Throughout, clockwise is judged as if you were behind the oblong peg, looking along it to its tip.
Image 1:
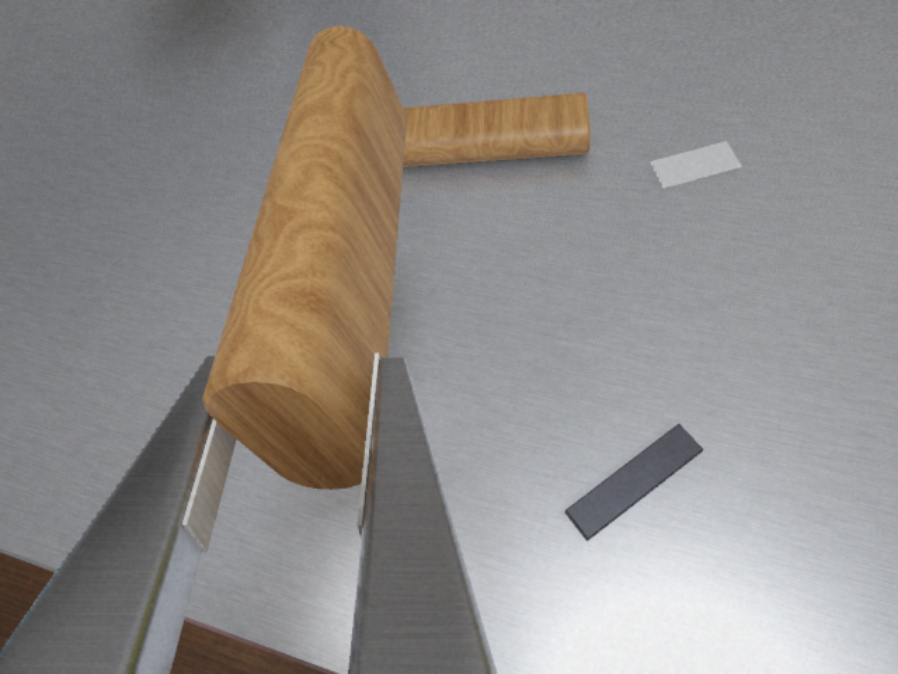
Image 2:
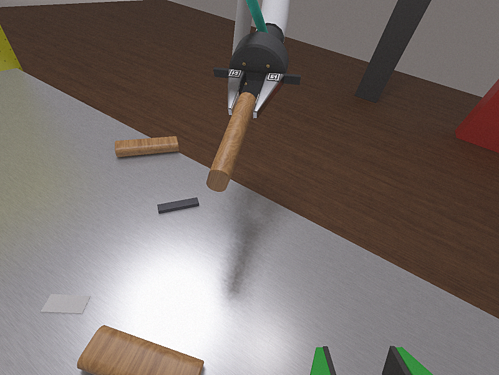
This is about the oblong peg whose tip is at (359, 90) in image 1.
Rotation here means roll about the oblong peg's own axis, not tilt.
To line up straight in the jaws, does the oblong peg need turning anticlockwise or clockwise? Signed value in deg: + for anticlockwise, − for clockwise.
-20.0
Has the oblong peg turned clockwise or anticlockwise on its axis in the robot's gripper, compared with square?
Anticlockwise
